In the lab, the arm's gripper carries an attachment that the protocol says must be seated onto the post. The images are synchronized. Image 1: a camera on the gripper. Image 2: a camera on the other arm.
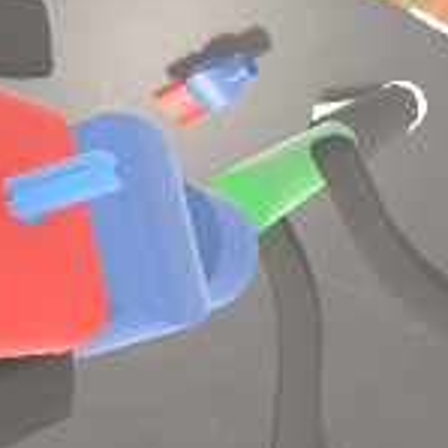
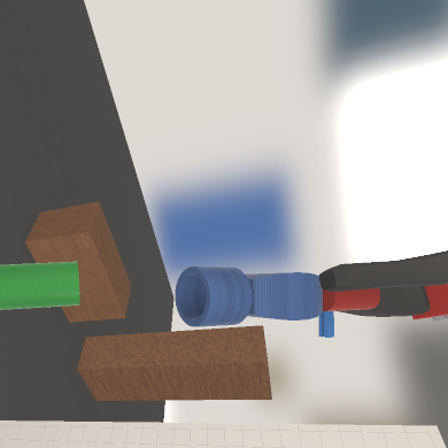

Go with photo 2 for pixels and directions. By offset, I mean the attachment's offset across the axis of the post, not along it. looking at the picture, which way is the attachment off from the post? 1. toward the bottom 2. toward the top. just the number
1

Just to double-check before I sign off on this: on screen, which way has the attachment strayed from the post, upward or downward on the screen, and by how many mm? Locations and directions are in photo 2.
Downward, 4.4 mm

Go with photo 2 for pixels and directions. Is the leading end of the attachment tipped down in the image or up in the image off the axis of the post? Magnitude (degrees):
Up, 2°

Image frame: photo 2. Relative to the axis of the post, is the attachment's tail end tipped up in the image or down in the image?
Down

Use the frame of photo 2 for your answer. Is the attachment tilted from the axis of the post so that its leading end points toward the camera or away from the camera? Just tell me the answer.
Toward

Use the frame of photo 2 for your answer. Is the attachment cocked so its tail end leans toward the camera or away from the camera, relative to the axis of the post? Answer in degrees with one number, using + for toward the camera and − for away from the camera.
-17

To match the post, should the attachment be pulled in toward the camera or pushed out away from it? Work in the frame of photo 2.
Pushed out

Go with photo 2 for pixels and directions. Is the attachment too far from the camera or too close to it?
Too close to the camera, by 1.3 mm.
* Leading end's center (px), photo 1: (201, 250)
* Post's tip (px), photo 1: (235, 205)
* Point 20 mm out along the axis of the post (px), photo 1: (182, 237)
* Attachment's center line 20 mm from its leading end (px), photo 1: (121, 237)
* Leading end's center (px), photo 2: (191, 296)
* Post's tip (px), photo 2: (77, 283)
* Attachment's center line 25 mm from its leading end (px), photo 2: (272, 295)
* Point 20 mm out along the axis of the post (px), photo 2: (163, 278)
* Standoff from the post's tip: 26.0 mm
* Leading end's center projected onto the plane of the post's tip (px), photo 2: (79, 303)
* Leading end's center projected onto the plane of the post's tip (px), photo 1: (267, 206)
